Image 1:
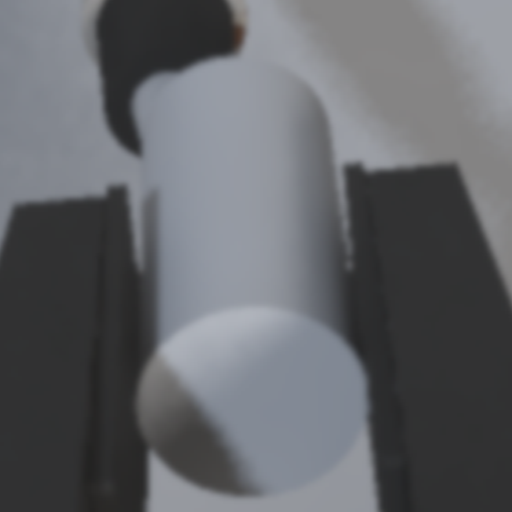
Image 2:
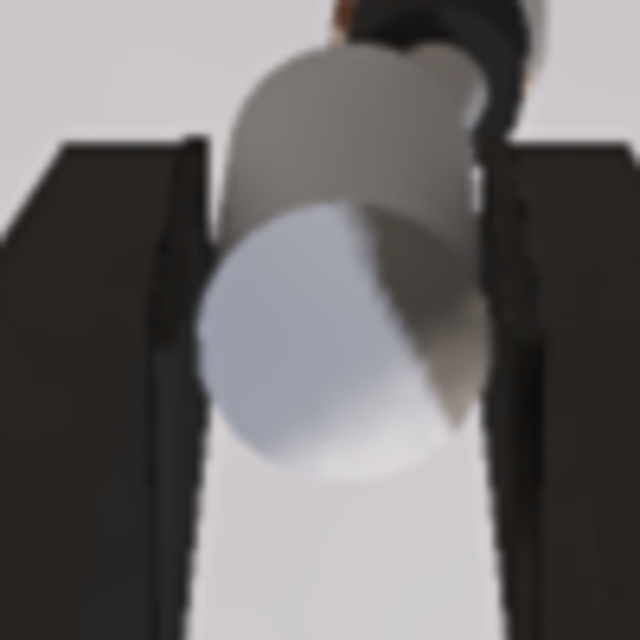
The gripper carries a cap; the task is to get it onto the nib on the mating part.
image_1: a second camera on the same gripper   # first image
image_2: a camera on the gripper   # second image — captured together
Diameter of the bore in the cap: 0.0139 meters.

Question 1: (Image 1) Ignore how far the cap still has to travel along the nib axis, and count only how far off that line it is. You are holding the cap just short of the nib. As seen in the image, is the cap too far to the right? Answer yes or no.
Yes

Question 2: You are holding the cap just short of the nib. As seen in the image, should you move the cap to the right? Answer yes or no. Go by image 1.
No

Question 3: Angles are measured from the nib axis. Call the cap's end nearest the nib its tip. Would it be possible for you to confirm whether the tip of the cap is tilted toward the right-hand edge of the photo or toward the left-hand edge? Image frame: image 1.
It is tilted toward the right-hand edge.

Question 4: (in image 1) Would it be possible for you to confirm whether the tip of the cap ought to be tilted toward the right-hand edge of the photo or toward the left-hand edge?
It ought to be tilted toward the left-hand edge.

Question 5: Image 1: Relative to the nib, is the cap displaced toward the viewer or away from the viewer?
Toward the viewer

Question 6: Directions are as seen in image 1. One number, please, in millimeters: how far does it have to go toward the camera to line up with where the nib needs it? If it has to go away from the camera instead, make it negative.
-2.1 mm

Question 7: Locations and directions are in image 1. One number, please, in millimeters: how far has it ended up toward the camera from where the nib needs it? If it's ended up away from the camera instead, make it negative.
+2.1 mm
